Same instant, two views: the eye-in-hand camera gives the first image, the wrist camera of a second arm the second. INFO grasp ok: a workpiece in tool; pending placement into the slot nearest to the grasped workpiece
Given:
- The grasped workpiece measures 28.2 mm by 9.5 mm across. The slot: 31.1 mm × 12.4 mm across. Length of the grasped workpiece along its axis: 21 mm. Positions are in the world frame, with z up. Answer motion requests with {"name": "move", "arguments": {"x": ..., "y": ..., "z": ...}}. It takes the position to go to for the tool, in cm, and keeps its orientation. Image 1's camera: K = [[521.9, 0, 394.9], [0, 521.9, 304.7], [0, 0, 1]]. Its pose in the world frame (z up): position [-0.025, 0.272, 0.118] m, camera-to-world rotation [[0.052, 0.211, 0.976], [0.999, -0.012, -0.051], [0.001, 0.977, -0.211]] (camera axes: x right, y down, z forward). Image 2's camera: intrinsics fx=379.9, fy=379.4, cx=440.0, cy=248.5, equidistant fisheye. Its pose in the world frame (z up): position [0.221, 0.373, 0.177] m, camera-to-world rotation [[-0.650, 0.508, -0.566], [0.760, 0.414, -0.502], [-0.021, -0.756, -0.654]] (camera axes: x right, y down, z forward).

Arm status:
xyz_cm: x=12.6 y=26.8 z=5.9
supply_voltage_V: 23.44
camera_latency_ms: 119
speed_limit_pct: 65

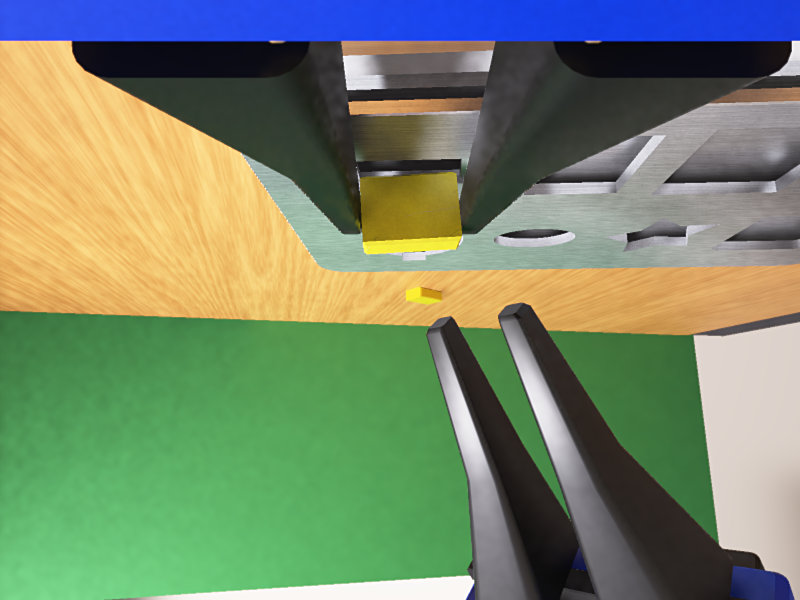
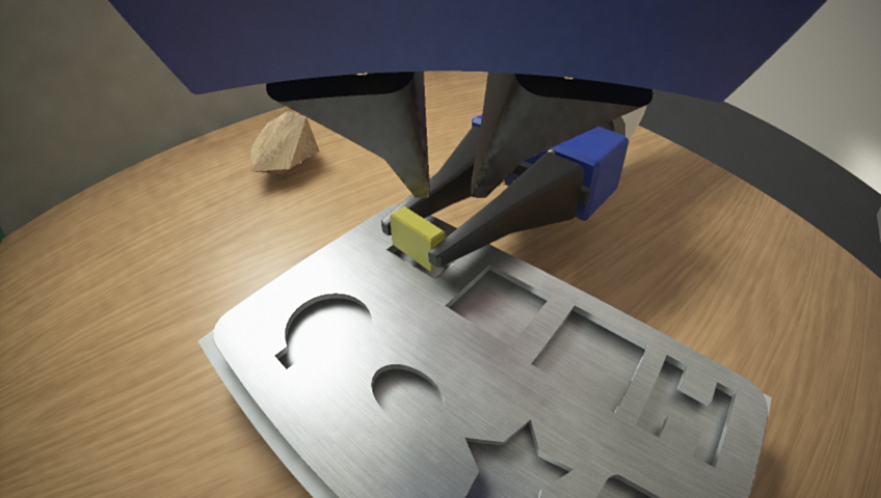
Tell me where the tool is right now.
x=12.6 y=26.8 z=5.9
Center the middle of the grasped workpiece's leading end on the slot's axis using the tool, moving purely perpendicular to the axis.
{"name": "move", "arguments": {"x": 12.5, "y": 26.8, "z": 5.9}}
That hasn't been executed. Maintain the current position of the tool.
{"name": "move", "arguments": {"x": 12.6, "y": 26.8, "z": 5.9}}
